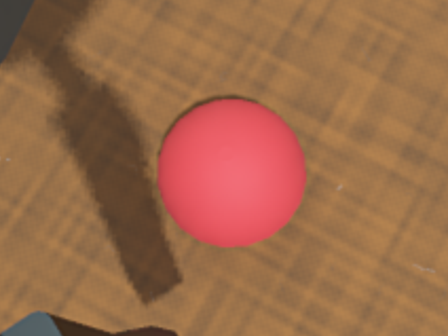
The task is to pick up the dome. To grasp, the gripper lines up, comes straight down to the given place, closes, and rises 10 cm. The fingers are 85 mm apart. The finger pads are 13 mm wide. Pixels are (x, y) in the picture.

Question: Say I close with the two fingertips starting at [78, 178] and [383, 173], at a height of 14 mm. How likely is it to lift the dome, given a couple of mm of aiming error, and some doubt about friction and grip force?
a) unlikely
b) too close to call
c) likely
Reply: b
